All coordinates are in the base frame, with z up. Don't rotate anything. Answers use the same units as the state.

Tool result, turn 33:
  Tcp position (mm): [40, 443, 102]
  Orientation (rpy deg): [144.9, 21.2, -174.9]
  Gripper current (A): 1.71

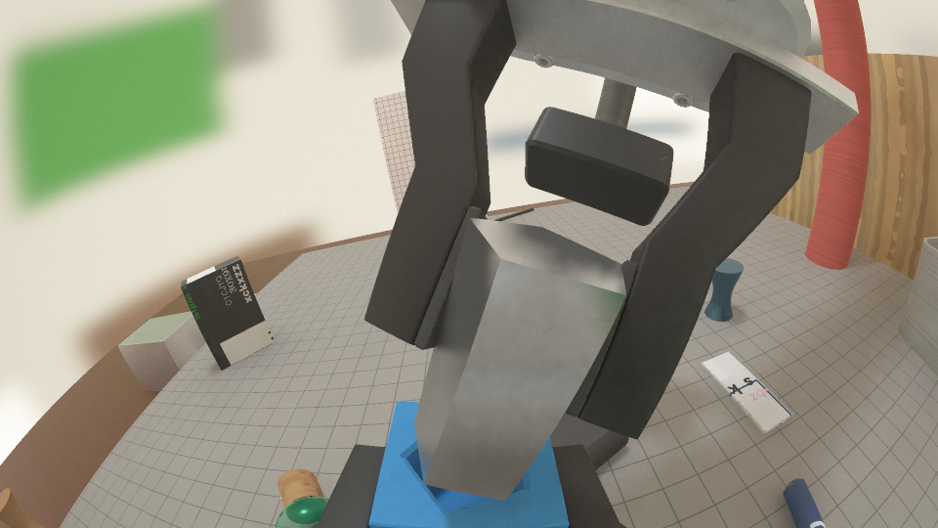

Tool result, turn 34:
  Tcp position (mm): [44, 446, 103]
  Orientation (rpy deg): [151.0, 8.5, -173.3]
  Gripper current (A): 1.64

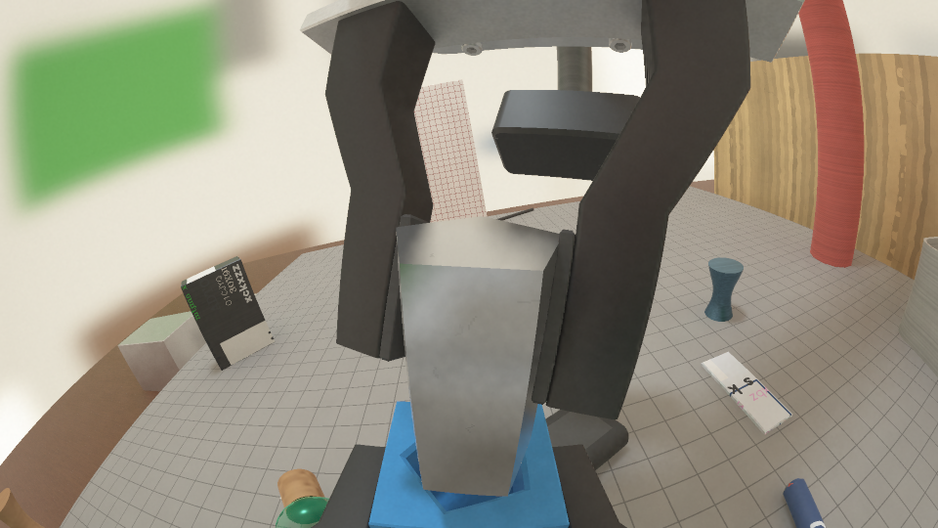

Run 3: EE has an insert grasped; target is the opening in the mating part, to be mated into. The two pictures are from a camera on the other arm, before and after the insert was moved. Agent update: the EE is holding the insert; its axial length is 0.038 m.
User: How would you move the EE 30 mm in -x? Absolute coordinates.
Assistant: [14, 446, 103]
